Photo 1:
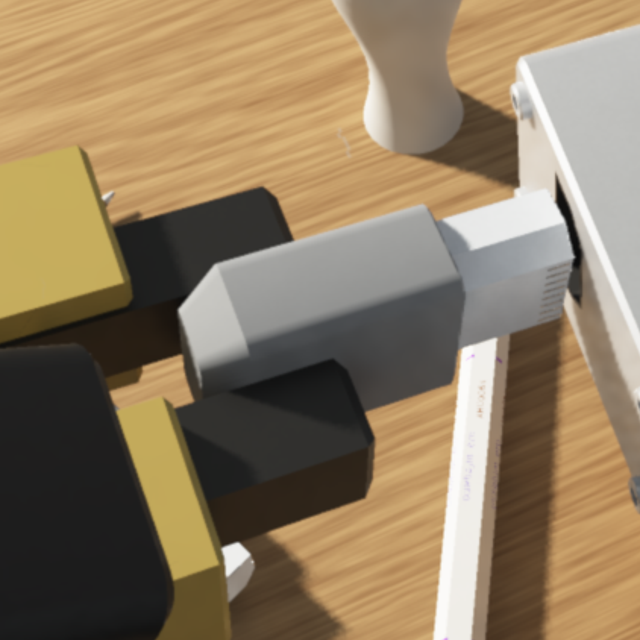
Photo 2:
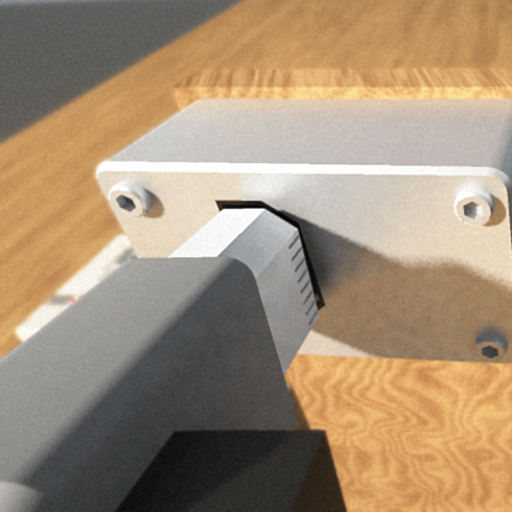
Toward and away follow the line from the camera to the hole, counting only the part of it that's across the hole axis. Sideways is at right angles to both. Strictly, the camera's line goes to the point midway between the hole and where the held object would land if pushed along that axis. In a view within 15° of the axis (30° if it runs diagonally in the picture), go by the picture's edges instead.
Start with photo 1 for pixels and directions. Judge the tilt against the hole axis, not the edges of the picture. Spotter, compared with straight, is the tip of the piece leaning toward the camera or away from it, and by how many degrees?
Away from the camera, 8°

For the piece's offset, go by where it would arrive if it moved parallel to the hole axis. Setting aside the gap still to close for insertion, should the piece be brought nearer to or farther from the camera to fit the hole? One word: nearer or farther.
farther

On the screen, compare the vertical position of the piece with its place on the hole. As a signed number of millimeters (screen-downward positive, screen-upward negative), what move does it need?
-1.1 mm

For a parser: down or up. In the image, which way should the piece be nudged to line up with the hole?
up
